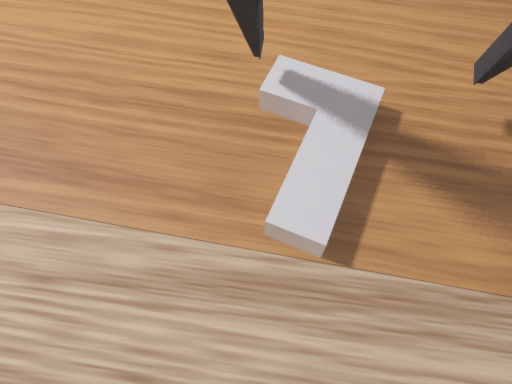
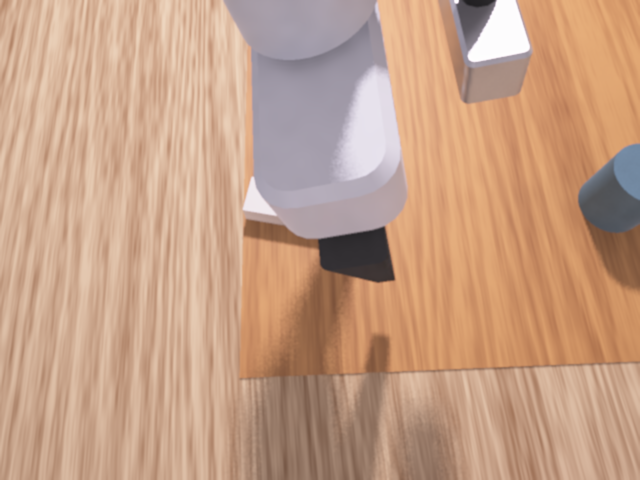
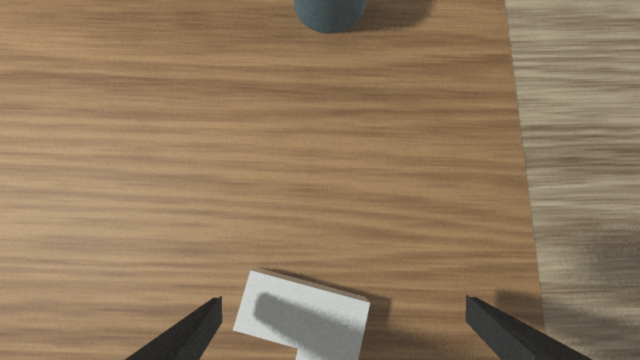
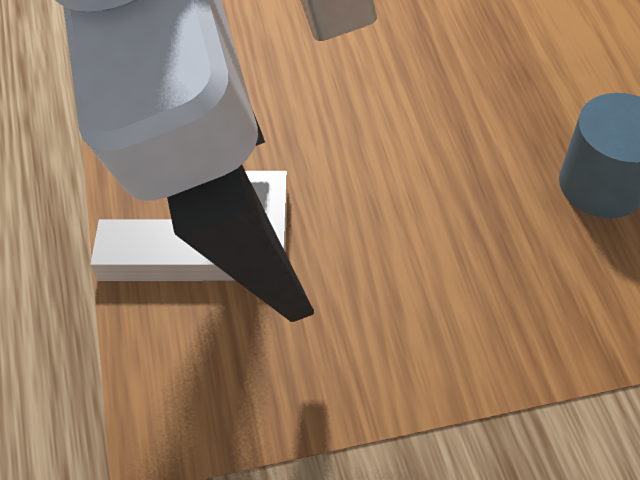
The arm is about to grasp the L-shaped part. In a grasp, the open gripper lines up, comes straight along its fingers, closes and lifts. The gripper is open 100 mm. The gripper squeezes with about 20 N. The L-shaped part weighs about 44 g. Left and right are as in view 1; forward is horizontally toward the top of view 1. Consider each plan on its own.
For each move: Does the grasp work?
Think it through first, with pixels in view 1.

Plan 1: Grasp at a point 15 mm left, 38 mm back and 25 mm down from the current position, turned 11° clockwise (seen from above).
Open fingertips: [236, 128] and [436, 188]
Their height above the table: 5 mm
Way in: clear.
The fingers overlap it by 12 mm from their tips.
Width at the pads: 26 mm
Once gripped, the pads press on it head-on.
Weight: about 44 g
Center of mass: [319, 139]
The pads can hold that.
Answer: Yes.

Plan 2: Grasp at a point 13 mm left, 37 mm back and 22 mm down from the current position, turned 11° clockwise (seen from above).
Open fingertips: [239, 123] and [442, 183]
Their height above the table: 8 mm
Way in: clear.
The fingers overlap it by 9 mm from their tips.
Width at the pads: 26 mm
Once gripped, the pads press on it head-on.
Weight: about 44 g
Center of mass: [319, 139]
The pads can hold that.
Answer: Yes.

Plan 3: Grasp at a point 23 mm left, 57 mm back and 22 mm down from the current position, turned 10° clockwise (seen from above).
Open fingertips: [216, 158] and [429, 220]
Their height above the table: 7 mm
Way in: clear.
The fingers overlap it by 9 mm from their tips.
Width at the pads: 27 mm
Once gripped, the pads press on it head-on.
Weight: about 44 g
Center of mass: [319, 139]
The pads can hold that.
Answer: Yes.

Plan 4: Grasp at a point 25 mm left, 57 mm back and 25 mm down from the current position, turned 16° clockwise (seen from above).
Open fingertips: [219, 154] and [421, 234]
Their height above the table: 4 mm
Way in: clear.
The fingers overlap it by 13 mm from their tips.
Width at the pads: 26 mm
Once gripped, the pads press on it head-on.
Weight: about 44 g
Center of mass: [319, 139]
The pads can hold that.
Answer: Yes.

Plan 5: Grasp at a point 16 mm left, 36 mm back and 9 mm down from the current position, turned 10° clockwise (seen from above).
Open fingertips: [233, 105] and [448, 165]
Their height above the table: 20 mm
Way in: clear.
Between the pads: nothing. They close 4 mm short of it.
Answer: No.

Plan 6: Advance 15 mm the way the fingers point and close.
Open fingertips: [262, 66] and [458, 89]
Their height above the table: 15 mm
Way in: clear.
The fingers overlap it by 1 mm from their tips.
They meet a corner or a slope.
That's too steep for friction to hold.
Answer: No.

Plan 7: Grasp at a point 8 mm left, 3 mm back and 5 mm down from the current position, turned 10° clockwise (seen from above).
Open fingertips: [250, 50] and [453, 100]
Their height above the table: 24 mm
Way in: clear.
Between the pads: nothing. They close 8 mm short of it.
Answer: No.
